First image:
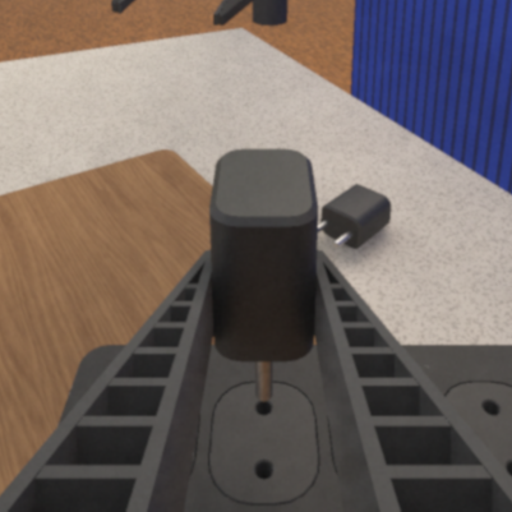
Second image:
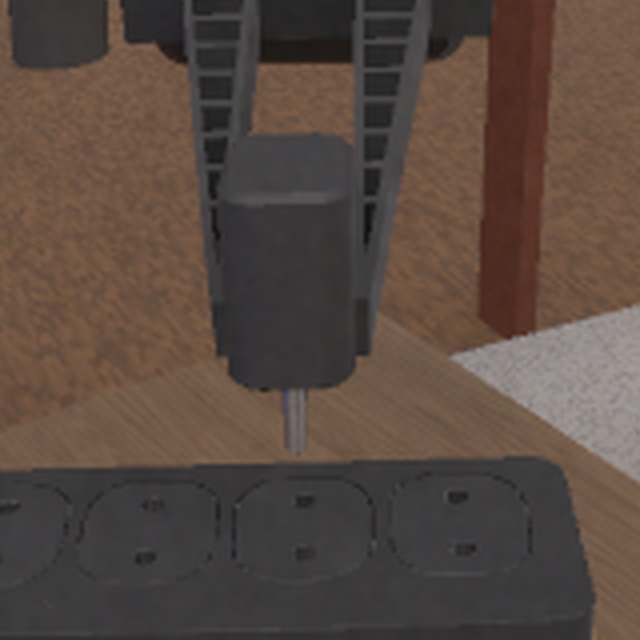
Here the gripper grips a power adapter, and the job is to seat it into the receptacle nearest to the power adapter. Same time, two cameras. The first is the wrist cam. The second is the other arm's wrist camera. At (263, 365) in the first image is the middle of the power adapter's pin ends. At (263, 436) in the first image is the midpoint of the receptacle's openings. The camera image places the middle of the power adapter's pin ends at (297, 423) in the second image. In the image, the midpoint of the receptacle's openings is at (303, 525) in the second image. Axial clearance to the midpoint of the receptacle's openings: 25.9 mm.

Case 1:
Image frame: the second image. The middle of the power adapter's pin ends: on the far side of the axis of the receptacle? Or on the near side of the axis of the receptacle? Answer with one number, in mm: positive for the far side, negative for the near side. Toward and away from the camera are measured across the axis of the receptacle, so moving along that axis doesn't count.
0
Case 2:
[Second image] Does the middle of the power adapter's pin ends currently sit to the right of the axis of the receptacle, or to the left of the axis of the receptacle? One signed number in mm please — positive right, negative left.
0
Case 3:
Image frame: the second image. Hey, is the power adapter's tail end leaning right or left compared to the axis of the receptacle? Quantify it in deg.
0°
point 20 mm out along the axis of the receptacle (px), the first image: (263, 382)
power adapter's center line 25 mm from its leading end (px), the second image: (292, 314)
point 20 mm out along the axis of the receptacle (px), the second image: (298, 447)
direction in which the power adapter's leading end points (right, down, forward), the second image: [-0.08, 0.84, 0.54]
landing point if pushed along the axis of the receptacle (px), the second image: (303, 525)
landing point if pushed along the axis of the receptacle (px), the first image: (263, 436)
